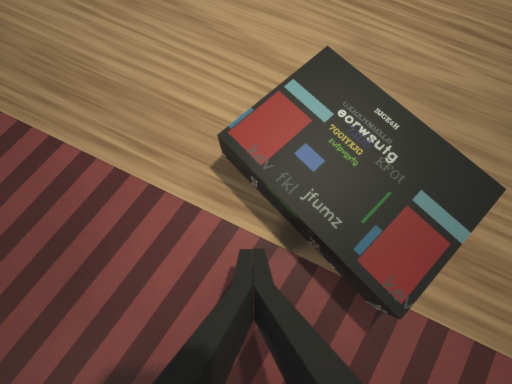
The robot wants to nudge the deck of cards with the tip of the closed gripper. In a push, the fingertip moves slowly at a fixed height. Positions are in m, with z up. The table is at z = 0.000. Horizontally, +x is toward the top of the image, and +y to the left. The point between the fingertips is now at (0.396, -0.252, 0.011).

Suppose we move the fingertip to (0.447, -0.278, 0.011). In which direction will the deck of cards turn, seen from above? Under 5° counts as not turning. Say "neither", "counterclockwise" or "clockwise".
clockwise

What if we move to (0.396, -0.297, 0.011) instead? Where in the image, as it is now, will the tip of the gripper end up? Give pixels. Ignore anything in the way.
(364, 265)

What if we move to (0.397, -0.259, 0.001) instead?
(269, 262)
